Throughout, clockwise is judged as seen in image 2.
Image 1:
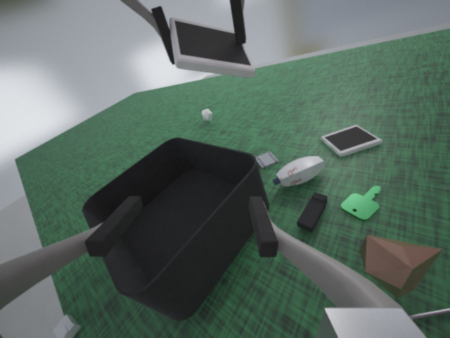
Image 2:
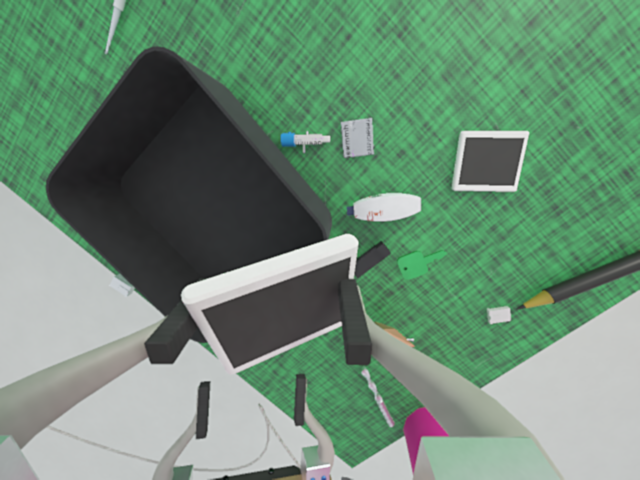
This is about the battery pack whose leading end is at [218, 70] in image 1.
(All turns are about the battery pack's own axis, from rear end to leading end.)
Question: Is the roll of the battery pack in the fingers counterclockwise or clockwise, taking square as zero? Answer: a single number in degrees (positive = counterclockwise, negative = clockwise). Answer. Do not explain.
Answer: 26
